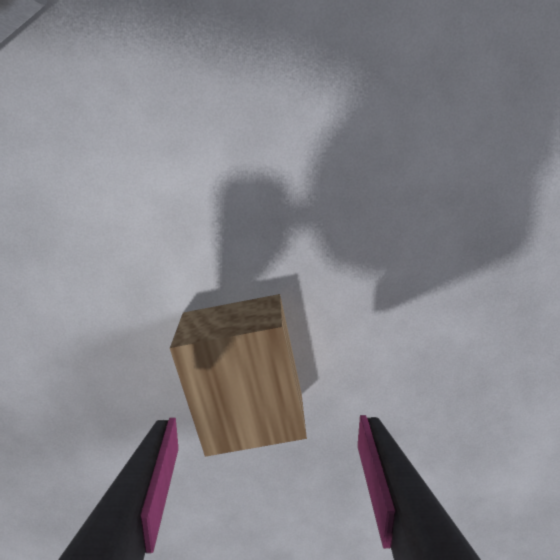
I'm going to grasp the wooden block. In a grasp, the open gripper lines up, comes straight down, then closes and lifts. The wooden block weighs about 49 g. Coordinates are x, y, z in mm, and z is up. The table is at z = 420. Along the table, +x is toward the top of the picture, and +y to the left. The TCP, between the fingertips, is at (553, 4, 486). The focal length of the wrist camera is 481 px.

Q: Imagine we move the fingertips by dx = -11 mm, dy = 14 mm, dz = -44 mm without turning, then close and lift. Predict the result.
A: It's held firmly, and lifts cleanly.
